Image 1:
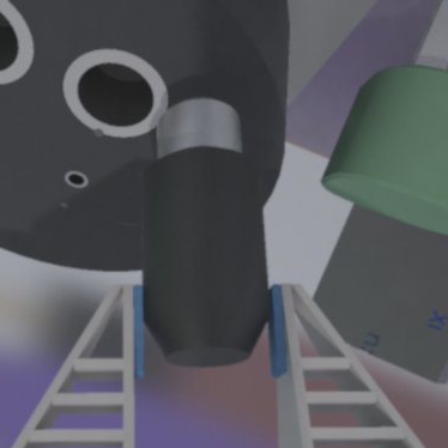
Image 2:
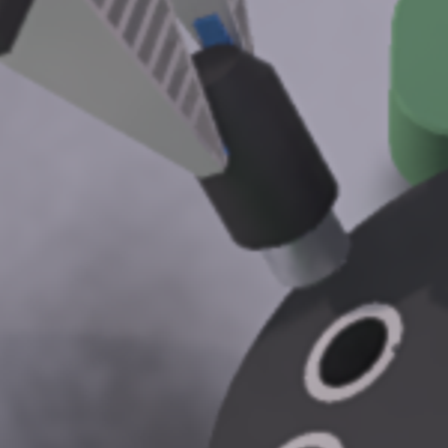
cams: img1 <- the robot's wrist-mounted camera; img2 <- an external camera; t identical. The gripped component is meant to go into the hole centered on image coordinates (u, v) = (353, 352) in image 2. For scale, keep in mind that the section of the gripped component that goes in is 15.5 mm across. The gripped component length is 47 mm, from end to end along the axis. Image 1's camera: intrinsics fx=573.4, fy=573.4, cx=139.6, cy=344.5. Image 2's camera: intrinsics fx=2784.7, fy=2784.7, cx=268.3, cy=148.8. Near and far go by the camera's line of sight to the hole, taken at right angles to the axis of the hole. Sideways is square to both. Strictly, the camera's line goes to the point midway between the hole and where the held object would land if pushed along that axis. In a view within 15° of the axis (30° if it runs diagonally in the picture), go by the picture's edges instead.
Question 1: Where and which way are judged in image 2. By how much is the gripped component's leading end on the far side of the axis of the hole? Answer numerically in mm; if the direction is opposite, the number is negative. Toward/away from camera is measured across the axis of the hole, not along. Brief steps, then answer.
Image 2: leading end at (317, 268), hole at (353, 352)
Image 1: leading end at (197, 116), hole at (115, 96)
Let g be the gap along the axis, d the offset away from image 2's camera, and s the offset downward in image 2
s ≈ -6.3 mm
In image 2 it looks 15.3 mm out along the axis: 0.82 g + 0.57 d = 15.3
In image 1 it looks -0.6 mm out along the axis: 0.67 g - 0.54 d - 0.51 s = -0.6
Solving: g = 7.4 mm, d = 16.2 mm
Final answer: 16.2

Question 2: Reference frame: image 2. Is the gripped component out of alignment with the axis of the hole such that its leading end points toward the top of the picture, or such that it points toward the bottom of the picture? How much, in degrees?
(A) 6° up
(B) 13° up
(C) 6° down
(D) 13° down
D
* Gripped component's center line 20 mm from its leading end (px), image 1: (201, 211)
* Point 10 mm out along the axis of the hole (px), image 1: (107, 132)
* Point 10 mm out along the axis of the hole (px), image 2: (319, 319)
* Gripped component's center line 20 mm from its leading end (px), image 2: (270, 185)
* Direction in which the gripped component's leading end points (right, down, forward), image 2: [0.43, 0.77, 0.47]
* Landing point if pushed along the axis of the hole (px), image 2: (341, 291)
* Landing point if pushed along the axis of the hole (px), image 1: (201, 88)
